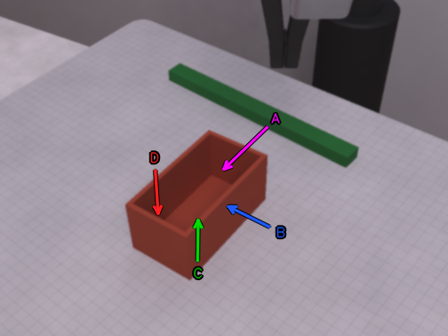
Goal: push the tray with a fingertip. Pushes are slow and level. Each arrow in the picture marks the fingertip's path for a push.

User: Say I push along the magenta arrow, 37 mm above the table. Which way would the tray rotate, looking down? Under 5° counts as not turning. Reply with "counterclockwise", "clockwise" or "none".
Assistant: none
